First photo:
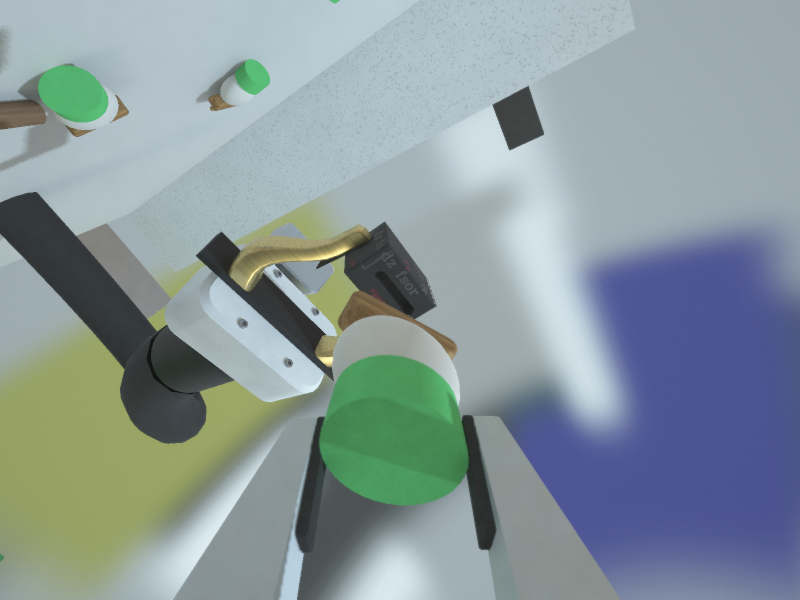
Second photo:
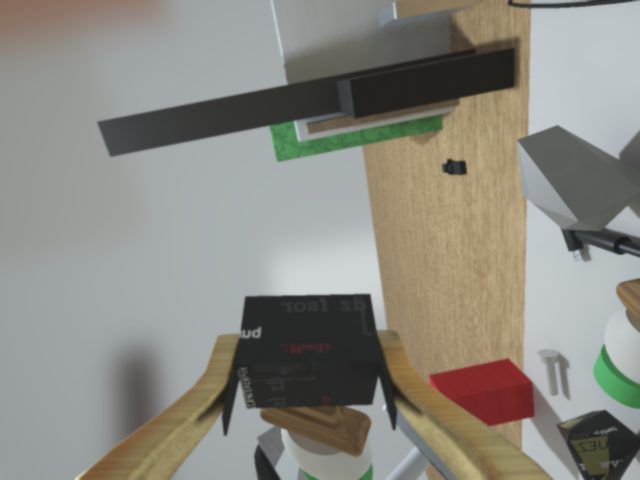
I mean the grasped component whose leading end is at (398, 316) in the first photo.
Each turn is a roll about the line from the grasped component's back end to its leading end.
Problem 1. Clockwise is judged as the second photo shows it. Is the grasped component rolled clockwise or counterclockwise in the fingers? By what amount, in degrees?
Counterclockwise, 30°
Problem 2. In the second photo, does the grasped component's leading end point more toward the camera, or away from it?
Toward
